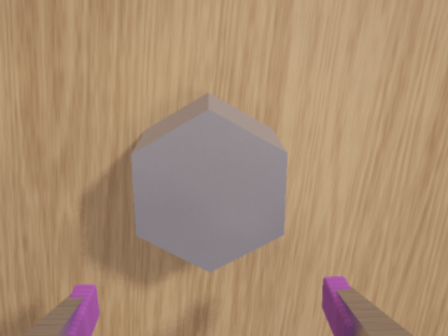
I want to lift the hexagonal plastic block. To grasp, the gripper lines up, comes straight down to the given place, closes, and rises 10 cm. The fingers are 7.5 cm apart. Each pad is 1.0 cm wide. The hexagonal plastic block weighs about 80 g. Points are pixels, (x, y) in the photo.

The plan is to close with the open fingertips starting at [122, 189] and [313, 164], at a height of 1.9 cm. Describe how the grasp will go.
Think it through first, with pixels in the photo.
Way in: clear.
The fingers overlap it by 1.8 cm from their tips.
Width at the pads: 5.3 cm
Once gripped, the pads press on it about 5° from head-on.
Weight: about 80 g
Center of mass: [209, 177], 0.1 cm horizontally from the middle of where it's gripped
The pads can hold that.
Answer: It's held firmly, and lifts cleanly.
